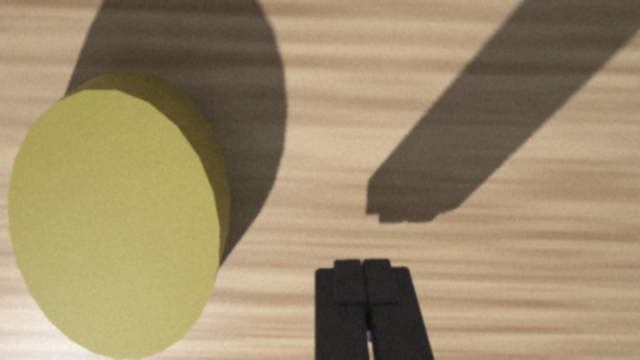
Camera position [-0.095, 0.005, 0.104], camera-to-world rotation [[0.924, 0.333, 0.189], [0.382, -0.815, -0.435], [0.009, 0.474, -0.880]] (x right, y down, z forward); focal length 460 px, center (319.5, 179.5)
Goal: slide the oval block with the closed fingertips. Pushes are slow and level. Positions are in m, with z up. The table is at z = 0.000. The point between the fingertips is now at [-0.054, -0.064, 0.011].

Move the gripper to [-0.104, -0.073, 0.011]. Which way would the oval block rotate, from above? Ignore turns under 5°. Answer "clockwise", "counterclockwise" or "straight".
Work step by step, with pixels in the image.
The push goes from [361, 278] to [162, 244].
In the image, it goes mostly left.
The center of mass is at [127, 228]. Projected to the push's height, it's at [122, 236].
The push's line passes through the center of mass.
Pushing left, through the center of mass, slides it with almost no turn.
Answer: straight
